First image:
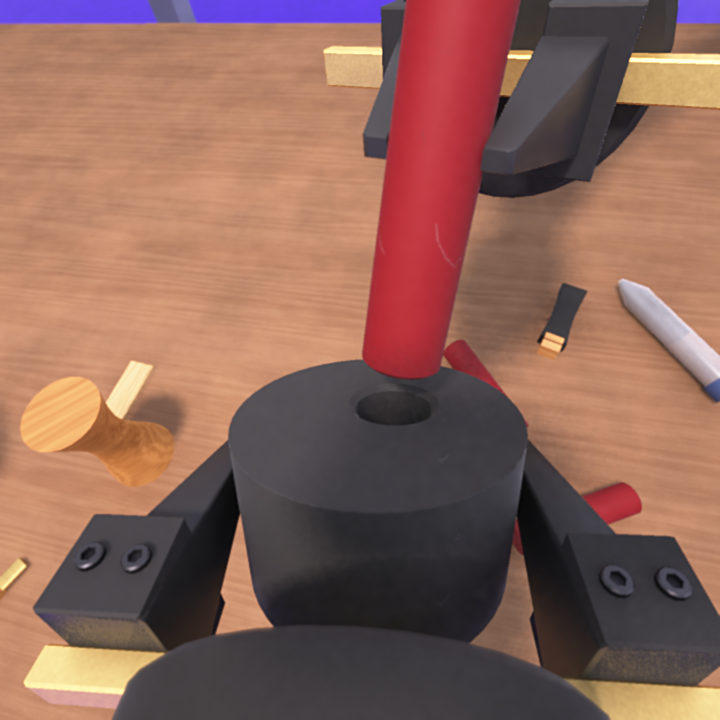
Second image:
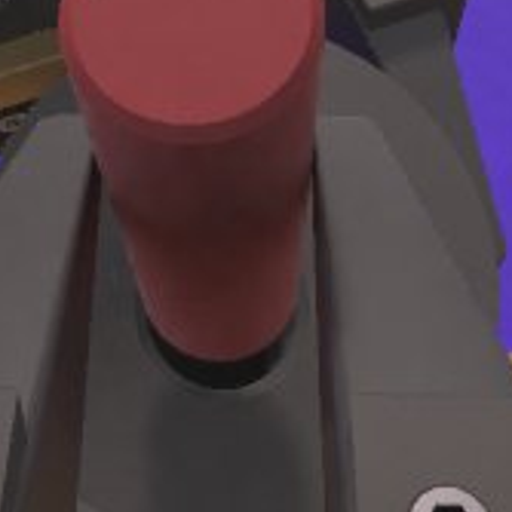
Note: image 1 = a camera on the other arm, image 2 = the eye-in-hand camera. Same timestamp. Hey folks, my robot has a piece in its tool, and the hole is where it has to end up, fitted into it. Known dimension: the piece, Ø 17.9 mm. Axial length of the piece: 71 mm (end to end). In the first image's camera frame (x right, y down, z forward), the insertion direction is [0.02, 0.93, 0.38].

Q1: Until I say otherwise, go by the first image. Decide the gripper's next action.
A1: Swing the piece's rear end 8.0° to the left and 3.1° further from the camera, pivoting on its tip. Shift the piece 1.4 mm to the left and 1.0 mm further from the camera. Then push it straight in.

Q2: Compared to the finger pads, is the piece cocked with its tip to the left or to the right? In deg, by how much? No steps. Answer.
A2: 0.0°
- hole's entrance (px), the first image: [393, 402]
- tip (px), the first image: [400, 362]
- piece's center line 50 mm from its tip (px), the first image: [444, 107]
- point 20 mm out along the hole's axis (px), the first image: [394, 321]
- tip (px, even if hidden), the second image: [219, 281]
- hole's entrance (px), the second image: [222, 307]
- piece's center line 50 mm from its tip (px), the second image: [202, 123]
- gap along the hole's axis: 10.7 mm
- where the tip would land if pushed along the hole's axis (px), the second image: [208, 303]
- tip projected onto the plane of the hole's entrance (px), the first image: [399, 404]

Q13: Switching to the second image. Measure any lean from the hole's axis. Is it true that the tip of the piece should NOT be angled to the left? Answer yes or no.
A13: no

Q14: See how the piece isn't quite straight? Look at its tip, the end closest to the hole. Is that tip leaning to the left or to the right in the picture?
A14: Right
